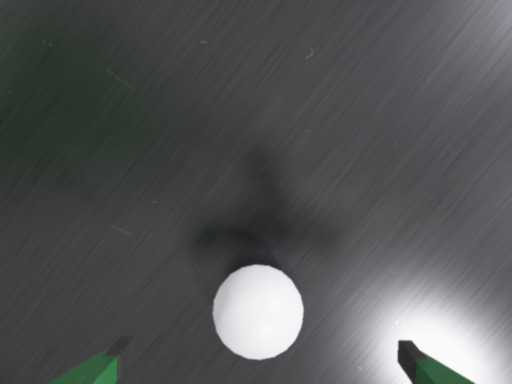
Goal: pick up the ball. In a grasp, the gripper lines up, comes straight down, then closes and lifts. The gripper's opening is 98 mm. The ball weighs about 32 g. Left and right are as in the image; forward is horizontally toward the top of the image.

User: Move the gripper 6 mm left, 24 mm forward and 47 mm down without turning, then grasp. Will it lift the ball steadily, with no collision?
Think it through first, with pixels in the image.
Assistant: Open fingertips: [155, 255] and [352, 256]
Their height above the table: 31 mm
Way in: clear.
Between the pads: nothing. They close 6 mm to the side of it.
Answer: No
